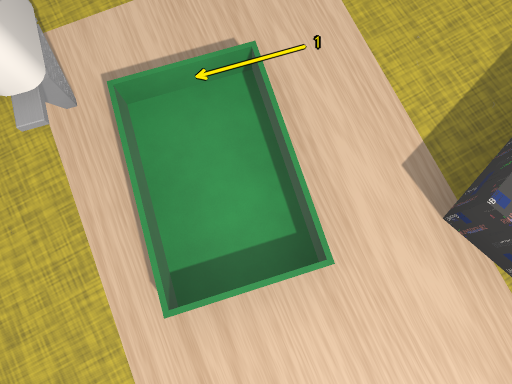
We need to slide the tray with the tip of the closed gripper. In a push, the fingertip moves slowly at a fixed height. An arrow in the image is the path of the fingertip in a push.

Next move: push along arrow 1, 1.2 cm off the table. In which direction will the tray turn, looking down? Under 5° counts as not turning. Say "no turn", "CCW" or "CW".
CCW
